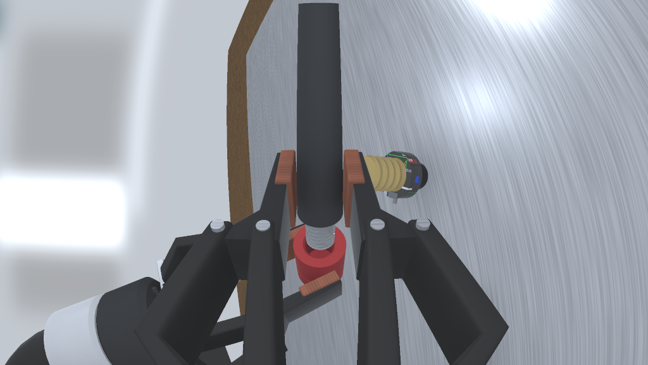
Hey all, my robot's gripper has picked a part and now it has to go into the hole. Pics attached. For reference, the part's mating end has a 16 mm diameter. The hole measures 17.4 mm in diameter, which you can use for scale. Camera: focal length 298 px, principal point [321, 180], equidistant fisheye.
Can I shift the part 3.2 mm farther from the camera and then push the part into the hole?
No. Tilt the part's rear end 11° closer to the camera, pivoting on its leading end. Then make that move, and guide it straight in.
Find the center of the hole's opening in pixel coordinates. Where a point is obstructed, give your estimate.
[319, 243]
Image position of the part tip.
[320, 239]
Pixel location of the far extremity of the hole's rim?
[319, 231]
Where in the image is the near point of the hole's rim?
[320, 256]
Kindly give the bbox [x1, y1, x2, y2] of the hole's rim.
[304, 231, 334, 256]
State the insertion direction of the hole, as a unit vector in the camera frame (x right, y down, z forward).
[0.01, 0.68, 0.73]
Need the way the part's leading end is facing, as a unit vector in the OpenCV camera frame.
[0.00, 0.81, 0.59]
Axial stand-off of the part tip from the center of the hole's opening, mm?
9.3 mm
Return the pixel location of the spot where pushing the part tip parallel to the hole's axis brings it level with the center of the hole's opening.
[320, 248]
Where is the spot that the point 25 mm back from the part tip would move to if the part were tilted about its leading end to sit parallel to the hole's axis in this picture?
[319, 212]
